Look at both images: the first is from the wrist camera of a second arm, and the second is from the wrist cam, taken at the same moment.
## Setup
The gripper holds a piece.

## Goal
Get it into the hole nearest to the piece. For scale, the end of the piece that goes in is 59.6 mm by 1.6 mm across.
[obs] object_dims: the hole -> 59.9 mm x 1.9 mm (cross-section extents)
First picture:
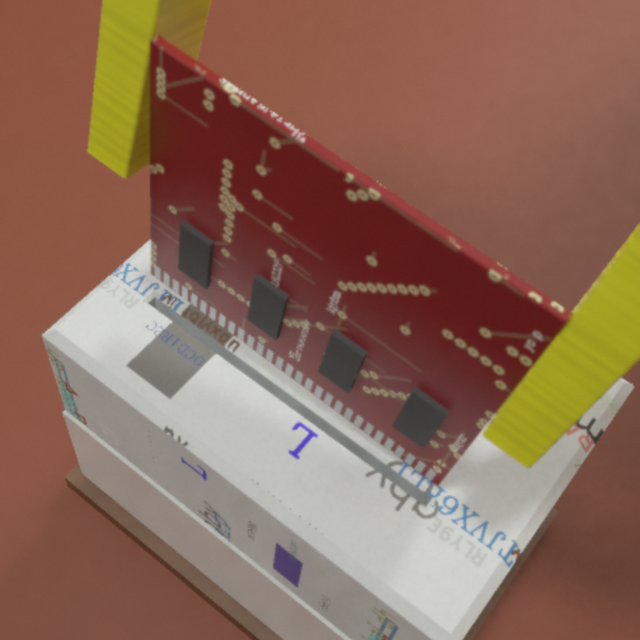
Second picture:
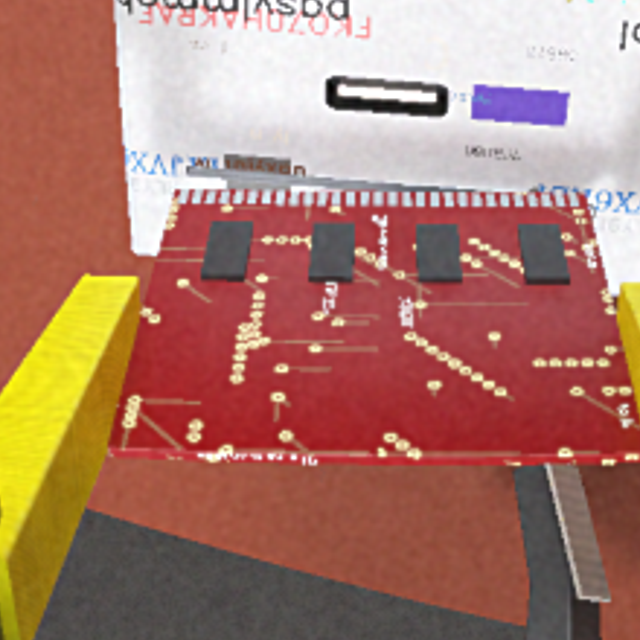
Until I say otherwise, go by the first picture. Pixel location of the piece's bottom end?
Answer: (291, 373)
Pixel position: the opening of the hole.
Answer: (282, 393)
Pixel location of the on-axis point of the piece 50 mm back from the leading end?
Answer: (345, 190)
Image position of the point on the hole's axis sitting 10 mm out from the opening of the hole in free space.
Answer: (285, 364)
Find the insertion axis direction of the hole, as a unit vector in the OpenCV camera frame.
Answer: [-0.05, 0.53, 0.85]
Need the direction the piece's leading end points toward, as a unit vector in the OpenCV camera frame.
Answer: [-0.12, 0.47, 0.87]
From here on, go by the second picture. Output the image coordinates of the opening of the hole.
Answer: (382, 190)
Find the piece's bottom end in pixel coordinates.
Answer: (380, 195)
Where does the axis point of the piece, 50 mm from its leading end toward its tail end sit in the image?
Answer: (377, 436)
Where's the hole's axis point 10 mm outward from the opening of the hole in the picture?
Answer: (375, 227)
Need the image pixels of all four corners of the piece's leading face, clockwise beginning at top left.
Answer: (181, 188), (578, 192), (577, 201), (182, 197)
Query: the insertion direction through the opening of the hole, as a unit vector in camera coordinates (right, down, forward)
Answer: [0.09, -0.49, 0.87]
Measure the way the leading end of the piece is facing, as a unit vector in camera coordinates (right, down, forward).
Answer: [0.00, -0.50, 0.87]
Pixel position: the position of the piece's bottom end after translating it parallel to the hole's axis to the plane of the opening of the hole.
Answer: (383, 179)
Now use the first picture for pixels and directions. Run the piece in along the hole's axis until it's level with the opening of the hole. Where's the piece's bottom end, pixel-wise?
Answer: (289, 386)
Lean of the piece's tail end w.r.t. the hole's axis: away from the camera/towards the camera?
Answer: Towards
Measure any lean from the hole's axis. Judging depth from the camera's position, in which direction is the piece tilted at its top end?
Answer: Toward the camera's position
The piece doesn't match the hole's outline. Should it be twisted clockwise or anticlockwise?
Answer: clockwise
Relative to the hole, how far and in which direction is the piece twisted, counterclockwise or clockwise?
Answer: It's twisted 1.6° counterclockwise.
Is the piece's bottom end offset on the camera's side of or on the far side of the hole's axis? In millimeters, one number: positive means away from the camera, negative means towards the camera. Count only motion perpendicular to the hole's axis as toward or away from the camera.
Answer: 1.6
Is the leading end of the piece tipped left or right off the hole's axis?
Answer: Left
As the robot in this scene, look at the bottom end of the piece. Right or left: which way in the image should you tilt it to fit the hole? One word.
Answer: right
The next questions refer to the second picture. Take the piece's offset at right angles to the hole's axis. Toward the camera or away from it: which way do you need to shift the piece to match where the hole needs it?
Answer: Away
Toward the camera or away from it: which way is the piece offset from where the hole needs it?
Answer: Toward
